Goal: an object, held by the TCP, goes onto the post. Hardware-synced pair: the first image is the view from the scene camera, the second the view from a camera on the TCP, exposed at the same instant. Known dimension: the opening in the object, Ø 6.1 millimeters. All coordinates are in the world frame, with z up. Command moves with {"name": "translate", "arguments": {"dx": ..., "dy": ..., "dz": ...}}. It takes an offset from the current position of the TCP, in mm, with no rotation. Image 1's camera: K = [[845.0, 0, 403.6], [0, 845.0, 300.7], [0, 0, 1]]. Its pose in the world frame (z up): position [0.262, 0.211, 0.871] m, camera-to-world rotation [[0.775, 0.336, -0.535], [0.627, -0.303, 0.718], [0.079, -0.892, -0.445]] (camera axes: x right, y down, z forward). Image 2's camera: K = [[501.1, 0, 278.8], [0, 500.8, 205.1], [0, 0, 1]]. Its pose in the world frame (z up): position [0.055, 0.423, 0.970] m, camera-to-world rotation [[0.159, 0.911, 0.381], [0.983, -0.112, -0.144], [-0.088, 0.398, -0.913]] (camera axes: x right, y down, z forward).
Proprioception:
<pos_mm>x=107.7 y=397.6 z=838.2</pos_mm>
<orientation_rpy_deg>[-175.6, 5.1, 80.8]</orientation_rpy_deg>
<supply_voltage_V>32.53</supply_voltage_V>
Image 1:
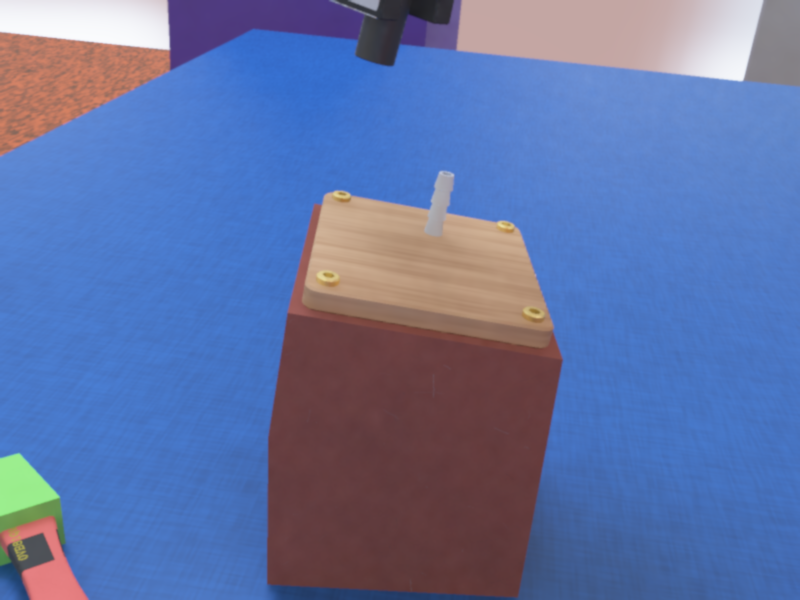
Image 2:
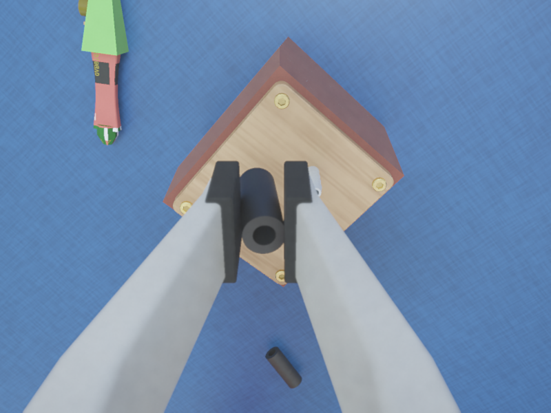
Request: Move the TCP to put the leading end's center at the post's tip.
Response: {"name": "translate", "arguments": {"dx": 17.7, "dy": 15.4, "dz": -31.2}}
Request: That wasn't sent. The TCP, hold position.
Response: {"name": "translate", "arguments": {"dx": 0.0, "dy": 0.0, "dz": 0.0}}
